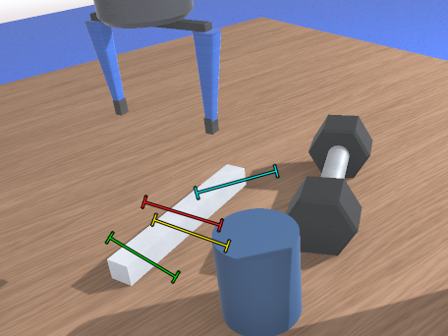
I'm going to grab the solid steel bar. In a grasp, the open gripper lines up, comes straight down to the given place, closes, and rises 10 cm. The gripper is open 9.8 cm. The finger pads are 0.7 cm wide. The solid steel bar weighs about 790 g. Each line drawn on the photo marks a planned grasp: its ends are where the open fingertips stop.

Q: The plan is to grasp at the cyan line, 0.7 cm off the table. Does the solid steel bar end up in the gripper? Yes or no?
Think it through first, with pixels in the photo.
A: Open fingertips: [196, 192] and [276, 171]
Way in: clear.
The fingers overlap it by 1.5 cm from their tips.
They meet a corner or a slope.
That's too steep for friction to hold.
Answer: No
